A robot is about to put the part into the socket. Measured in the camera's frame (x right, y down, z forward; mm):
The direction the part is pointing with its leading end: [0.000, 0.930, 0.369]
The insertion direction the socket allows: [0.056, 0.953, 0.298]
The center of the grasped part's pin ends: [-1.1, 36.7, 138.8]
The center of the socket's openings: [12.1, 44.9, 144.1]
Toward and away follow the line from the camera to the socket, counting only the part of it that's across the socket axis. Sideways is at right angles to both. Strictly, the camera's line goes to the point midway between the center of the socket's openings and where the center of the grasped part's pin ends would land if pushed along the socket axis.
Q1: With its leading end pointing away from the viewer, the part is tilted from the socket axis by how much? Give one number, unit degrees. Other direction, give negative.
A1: 4.3
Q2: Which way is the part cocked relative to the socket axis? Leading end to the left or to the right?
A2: left
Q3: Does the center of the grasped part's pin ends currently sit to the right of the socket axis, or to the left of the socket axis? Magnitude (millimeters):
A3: left, 12.7 mm
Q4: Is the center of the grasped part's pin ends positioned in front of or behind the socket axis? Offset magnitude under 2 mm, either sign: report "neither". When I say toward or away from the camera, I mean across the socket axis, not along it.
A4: in front
